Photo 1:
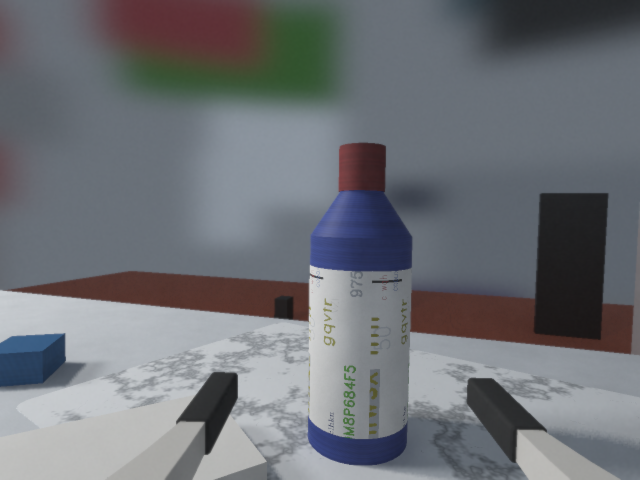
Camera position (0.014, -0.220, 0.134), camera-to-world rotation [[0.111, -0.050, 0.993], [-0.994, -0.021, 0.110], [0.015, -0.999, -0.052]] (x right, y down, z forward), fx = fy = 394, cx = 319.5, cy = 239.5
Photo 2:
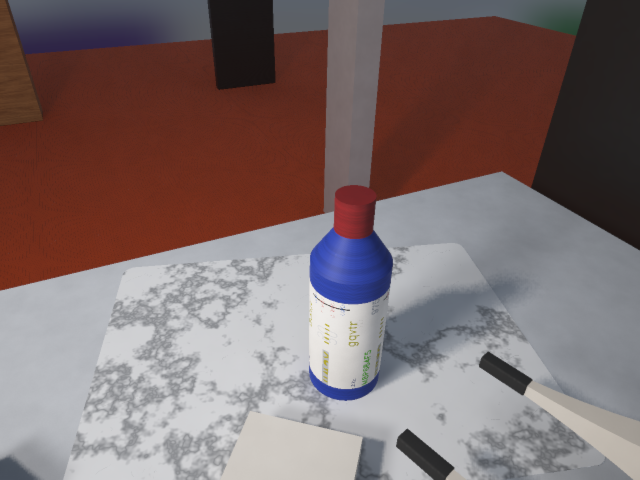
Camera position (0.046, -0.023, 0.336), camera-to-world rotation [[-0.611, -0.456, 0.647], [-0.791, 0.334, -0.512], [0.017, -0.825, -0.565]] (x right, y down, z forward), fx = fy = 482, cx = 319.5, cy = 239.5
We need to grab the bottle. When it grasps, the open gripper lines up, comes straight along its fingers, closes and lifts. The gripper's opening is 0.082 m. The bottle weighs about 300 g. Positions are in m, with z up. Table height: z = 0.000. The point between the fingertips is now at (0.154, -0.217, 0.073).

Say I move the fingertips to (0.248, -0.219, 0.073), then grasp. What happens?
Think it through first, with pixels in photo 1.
Open fingertips: (291, 321) and (429, 323)
Their height above the table: 0.073 m
Way in: clear.
The fingers overlap it by 0.024 m from their tips.
Width at the pads: 0.059 m
Once gripped, the pads press on it about 15° from head-on.
Weight: about 300 g
Center of mass: (359, 319)
The pads can hold that.
Answer: It's held firmly, and lifts cleanly.

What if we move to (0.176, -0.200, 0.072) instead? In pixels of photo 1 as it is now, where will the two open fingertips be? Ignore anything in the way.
(217, 364) and (412, 368)

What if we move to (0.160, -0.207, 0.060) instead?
(219, 412) and (436, 417)

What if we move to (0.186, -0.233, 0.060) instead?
(298, 388) and (486, 392)

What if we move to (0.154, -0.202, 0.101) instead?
(199, 307) and (427, 311)
